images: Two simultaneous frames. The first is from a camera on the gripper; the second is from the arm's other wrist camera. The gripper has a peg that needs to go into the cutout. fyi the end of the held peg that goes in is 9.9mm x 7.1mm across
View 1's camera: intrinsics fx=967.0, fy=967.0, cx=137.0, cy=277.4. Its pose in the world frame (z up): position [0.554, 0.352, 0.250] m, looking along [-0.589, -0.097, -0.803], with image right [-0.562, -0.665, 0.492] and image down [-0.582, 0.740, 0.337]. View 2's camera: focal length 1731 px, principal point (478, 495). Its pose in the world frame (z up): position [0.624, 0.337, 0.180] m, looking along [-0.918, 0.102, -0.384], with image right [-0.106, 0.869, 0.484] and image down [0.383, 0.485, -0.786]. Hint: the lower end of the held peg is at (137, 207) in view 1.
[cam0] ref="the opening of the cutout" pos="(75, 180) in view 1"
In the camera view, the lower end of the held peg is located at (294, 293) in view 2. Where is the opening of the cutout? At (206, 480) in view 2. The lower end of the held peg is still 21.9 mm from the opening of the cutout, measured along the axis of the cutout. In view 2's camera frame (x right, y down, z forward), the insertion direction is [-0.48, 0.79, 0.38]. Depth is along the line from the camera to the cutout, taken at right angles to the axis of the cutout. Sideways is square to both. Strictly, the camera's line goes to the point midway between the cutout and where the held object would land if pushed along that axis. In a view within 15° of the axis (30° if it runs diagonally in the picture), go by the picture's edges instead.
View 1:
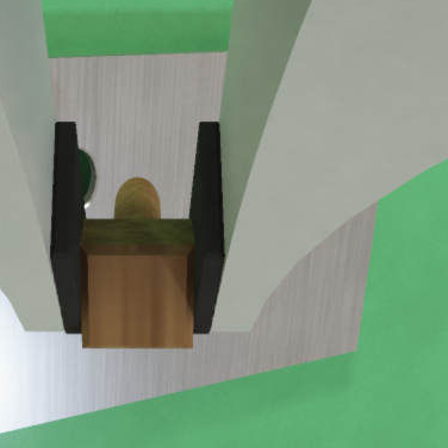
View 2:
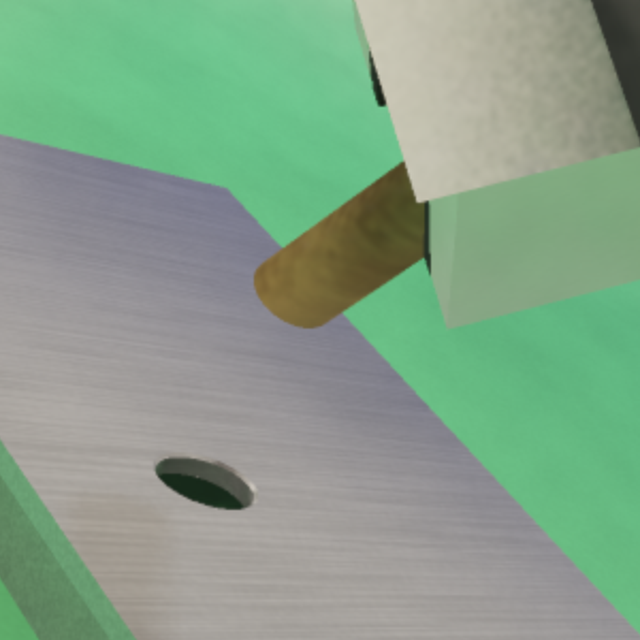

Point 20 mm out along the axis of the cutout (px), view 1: (131, 213)
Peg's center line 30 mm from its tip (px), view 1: (137, 281)
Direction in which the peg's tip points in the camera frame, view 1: [0.00, -0.38, 0.93]
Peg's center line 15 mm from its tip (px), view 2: (404, 216)
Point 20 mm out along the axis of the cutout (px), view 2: (297, 312)
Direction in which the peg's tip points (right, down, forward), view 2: [-0.71, 0.38, 0.59]
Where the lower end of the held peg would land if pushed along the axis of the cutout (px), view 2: (194, 480)
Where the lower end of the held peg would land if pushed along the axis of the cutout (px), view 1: (75, 172)

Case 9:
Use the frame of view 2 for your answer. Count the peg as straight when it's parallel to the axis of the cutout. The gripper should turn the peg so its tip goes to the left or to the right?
So the tip goes to the right.

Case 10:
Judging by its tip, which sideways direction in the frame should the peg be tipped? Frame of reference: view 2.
Right

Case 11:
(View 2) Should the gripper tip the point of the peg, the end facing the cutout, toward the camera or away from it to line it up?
Toward the camera

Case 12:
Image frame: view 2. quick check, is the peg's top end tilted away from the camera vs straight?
no

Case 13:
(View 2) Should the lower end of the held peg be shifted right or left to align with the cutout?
Right

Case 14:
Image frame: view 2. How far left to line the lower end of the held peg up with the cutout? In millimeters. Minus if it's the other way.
-1.1

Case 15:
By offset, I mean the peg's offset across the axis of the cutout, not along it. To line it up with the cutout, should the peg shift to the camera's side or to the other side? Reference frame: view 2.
the other side

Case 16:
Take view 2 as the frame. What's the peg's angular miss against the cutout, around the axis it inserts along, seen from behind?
3 degrees counterclockwise

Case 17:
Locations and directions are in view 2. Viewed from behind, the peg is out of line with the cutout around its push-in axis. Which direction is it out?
Counterclockwise

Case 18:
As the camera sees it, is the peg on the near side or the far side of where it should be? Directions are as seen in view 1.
the near side

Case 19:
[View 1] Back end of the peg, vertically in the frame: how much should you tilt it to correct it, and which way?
16°, up
